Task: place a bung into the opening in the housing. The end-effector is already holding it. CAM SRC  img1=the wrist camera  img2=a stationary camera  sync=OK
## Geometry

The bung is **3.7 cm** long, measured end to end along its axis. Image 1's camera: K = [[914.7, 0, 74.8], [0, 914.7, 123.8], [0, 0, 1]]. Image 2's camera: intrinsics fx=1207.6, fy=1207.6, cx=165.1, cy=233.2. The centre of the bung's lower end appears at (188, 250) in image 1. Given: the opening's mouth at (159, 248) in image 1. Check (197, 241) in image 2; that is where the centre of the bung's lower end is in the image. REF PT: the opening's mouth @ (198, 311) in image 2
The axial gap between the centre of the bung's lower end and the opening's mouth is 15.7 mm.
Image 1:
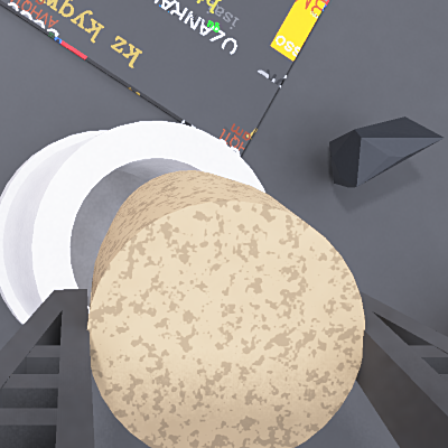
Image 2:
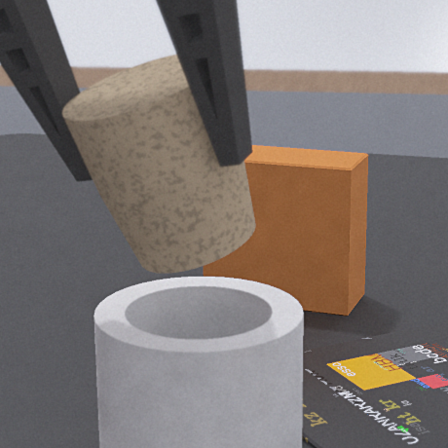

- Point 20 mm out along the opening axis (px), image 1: (197, 252)
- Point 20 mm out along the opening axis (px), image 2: (196, 223)
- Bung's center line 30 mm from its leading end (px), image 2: (150, 114)
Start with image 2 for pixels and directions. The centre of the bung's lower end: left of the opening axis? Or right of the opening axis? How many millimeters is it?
Right, 0.1 mm
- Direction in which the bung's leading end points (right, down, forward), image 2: [0.33, 0.87, 0.37]
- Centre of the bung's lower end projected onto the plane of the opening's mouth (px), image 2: (198, 310)
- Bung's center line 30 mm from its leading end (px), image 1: (217, 317)
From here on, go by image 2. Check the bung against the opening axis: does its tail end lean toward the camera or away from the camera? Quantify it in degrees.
Toward, 6°
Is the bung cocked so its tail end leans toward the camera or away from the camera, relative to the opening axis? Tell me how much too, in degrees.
Toward, 6°
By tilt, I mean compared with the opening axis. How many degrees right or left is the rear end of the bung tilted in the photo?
18° left.
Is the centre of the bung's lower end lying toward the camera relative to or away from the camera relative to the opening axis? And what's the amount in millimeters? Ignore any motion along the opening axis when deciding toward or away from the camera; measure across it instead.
Away, 0.2 mm
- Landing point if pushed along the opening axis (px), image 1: (159, 247)
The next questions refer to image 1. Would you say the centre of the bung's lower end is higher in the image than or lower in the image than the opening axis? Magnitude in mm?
Higher, 0.2 mm
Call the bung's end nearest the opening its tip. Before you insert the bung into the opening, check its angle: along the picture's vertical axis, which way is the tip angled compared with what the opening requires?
Up
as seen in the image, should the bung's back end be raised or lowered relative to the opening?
it should be raised.
